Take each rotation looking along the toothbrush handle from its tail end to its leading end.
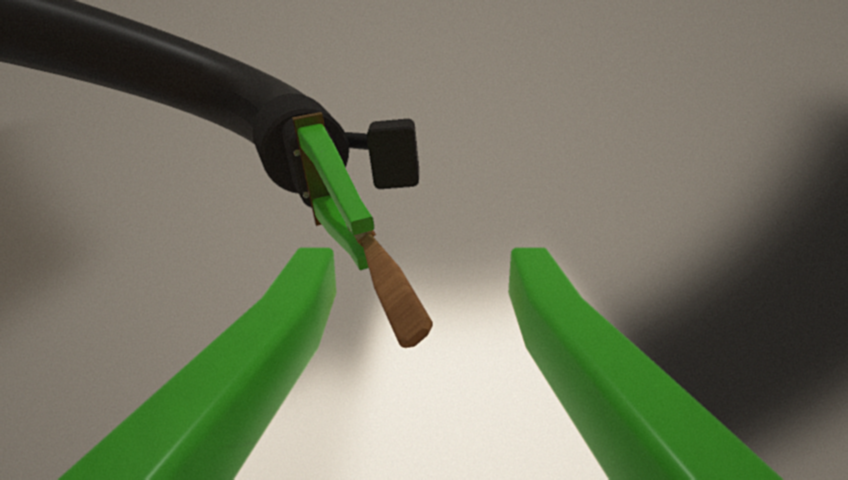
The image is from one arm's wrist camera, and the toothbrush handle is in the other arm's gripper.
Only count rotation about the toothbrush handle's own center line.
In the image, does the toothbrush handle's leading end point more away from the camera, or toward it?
toward
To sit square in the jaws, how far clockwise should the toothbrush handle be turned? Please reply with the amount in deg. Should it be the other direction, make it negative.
-31
